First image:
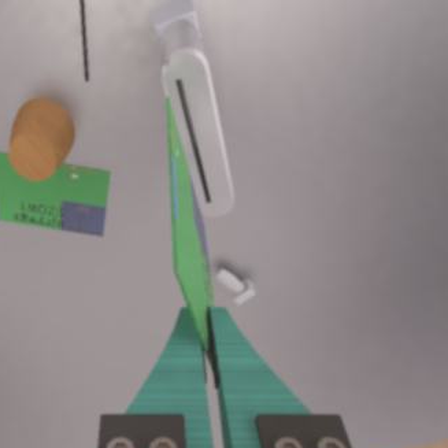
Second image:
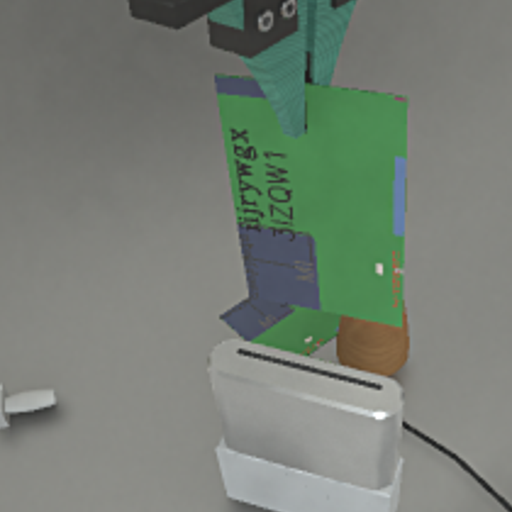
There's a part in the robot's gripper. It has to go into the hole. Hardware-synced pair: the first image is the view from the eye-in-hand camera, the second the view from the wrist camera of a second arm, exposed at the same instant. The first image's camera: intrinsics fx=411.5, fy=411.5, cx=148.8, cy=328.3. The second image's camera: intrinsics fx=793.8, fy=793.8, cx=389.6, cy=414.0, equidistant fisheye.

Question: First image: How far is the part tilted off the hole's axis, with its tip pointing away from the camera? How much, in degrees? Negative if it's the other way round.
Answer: -3
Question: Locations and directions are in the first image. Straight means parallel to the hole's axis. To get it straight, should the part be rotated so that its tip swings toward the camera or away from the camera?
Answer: Away from the camera
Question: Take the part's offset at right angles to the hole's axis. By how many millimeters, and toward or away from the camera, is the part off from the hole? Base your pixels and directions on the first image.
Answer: 5.0 mm toward the camera.
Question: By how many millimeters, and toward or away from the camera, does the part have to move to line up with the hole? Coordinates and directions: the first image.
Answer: 5.0 mm away from the camera.
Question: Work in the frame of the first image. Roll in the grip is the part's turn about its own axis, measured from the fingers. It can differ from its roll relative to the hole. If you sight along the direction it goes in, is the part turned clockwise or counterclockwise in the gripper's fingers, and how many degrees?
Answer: Counterclockwise, 18 degrees
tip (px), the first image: (187, 169)
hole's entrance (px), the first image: (195, 147)
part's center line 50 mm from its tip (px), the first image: (196, 254)
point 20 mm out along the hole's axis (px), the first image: (198, 168)
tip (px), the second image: (324, 310)
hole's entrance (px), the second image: (307, 368)
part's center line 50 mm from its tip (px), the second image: (314, 191)
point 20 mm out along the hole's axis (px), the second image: (305, 332)
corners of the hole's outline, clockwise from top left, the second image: (238, 348), (382, 385), (380, 390), (235, 353)
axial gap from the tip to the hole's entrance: 29.0 mm
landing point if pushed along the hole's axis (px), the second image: (325, 364)
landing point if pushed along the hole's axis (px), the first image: (183, 138)
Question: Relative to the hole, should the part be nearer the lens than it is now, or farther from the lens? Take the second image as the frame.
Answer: Nearer
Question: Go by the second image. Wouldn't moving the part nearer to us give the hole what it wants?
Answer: Yes
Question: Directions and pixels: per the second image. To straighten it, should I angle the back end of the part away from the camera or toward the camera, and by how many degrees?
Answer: Toward the camera, 2 degrees
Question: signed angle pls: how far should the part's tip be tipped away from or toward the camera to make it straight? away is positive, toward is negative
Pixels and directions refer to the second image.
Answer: +2°
